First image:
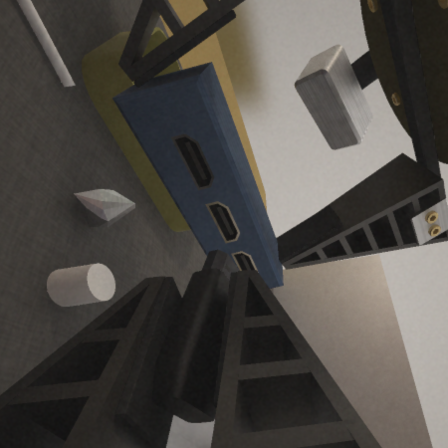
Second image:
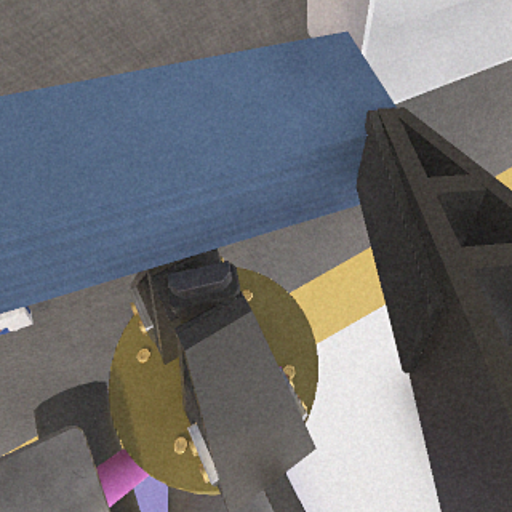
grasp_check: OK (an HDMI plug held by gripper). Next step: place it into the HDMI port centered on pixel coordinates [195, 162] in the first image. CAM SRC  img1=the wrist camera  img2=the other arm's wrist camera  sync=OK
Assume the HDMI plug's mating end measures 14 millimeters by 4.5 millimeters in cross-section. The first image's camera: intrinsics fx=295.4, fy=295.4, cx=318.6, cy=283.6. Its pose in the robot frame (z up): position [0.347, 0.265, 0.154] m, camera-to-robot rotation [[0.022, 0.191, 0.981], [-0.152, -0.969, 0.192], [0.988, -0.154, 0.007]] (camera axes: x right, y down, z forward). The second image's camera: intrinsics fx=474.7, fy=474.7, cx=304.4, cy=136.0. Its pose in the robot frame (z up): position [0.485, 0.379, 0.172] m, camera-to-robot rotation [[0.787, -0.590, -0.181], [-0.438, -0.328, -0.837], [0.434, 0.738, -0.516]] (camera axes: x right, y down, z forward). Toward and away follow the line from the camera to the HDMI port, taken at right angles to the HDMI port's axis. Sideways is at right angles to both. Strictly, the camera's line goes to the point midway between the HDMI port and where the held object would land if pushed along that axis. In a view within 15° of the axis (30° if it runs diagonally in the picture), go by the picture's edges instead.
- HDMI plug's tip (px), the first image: (229, 267)
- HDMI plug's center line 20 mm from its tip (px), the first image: (211, 325)
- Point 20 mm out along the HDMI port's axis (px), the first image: (181, 194)
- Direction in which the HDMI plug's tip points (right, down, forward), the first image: [0.01, -0.73, 0.68]
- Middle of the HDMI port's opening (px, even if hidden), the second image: (60, 241)
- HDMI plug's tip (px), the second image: (199, 276)
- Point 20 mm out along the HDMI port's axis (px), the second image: (91, 284)
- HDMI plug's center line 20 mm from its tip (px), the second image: (206, 294)
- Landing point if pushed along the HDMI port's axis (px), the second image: (187, 225)
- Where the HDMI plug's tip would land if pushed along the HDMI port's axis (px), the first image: (236, 221)

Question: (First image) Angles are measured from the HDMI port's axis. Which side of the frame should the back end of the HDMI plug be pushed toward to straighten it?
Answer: Right

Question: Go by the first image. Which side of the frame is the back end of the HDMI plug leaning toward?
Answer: Left

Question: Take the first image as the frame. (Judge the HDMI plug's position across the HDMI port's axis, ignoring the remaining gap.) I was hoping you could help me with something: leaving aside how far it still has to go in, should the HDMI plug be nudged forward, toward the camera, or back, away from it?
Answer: forward

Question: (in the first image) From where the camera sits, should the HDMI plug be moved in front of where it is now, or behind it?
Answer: in front

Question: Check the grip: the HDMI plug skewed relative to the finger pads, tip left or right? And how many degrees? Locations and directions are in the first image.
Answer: 8° right

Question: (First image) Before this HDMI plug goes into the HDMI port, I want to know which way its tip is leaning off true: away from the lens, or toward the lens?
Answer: Toward the lens

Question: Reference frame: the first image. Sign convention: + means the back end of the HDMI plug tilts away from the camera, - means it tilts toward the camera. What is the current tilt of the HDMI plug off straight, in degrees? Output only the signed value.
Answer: +7

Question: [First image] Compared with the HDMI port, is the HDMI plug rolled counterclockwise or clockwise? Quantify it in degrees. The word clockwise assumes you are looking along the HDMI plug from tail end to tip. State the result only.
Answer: 6° counterclockwise

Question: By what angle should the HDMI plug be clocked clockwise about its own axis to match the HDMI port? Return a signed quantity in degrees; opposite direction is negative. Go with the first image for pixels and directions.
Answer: 6

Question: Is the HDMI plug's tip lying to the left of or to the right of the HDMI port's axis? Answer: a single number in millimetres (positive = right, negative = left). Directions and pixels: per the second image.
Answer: 20.3

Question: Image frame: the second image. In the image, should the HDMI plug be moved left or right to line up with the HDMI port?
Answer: Left

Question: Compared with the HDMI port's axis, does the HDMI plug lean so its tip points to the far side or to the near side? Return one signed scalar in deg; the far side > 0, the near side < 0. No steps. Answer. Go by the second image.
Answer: -8

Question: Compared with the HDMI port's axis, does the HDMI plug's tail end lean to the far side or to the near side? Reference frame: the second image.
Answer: Far side
